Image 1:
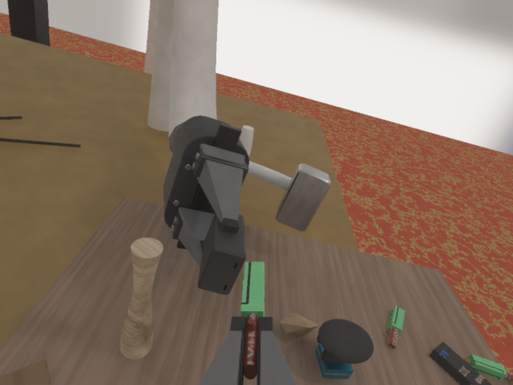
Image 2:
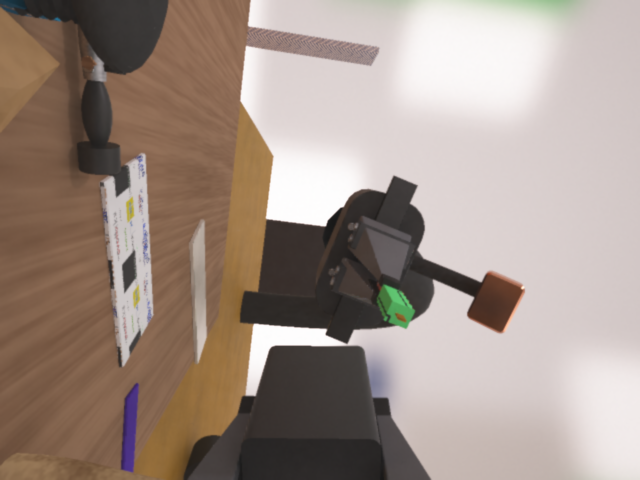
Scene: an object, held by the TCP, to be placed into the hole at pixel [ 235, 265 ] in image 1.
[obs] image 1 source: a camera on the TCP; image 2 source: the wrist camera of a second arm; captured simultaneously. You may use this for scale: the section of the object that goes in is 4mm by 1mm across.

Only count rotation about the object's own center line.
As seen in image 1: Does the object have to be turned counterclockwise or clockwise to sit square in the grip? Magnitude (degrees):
0°

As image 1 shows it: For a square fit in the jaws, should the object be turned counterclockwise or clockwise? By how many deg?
0°

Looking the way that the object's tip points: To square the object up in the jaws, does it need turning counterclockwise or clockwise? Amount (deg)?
0°
